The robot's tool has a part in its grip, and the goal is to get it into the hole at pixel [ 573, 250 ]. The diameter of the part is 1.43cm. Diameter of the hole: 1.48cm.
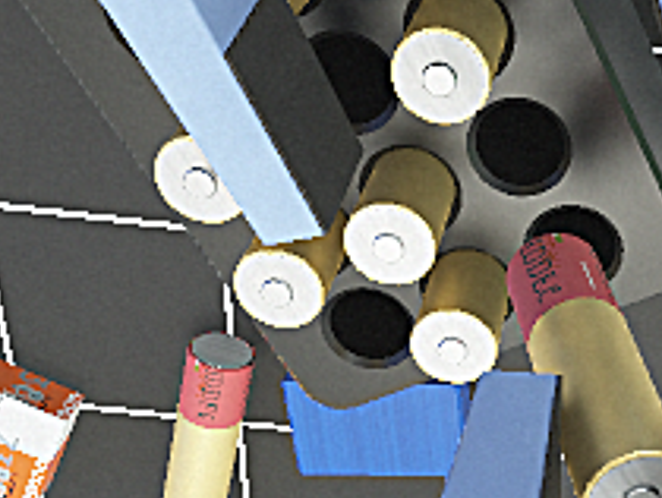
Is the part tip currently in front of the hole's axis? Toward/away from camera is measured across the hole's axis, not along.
yes
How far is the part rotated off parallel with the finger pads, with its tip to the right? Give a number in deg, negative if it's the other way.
-17
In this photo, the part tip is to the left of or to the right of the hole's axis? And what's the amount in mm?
3 mm left
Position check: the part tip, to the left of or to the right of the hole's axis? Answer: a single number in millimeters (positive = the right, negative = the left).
-3
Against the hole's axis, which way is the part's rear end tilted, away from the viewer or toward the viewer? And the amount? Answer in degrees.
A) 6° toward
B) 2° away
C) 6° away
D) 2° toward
B
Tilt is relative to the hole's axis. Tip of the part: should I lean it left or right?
Right.
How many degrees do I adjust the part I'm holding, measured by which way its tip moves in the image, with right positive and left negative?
17°
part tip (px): (552, 273)
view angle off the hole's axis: 28°
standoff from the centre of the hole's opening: 27 mm
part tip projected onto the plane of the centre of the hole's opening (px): (565, 194)
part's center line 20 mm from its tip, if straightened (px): (540, 343)
